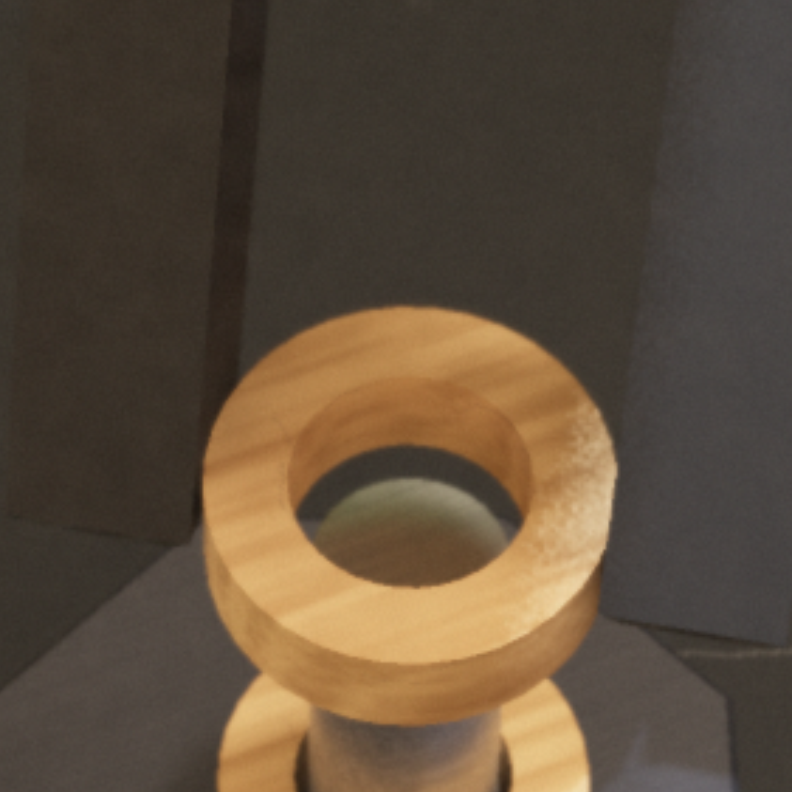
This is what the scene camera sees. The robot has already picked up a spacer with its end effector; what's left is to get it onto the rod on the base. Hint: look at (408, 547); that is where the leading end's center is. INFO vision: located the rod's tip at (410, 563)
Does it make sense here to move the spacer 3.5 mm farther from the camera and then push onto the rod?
No. Tilt the spacer's back end 3 deg farther from the camera, pivoting on its leading end. Then make that move, and push it straight on.
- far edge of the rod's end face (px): (413, 479)
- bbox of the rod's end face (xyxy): [309, 479, 511, 650]
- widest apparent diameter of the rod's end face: 202 px
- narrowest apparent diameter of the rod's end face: 170 px
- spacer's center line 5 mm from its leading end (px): (409, 509)
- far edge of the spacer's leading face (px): (414, 376)
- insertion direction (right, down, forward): [-0.04, 0.63, 0.77]
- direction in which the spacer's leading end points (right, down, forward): [-0.04, 0.60, 0.80]
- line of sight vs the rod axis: 33 deg
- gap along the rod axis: 7.6 mm
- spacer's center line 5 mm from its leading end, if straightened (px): (409, 507)
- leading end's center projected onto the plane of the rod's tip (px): (406, 606)
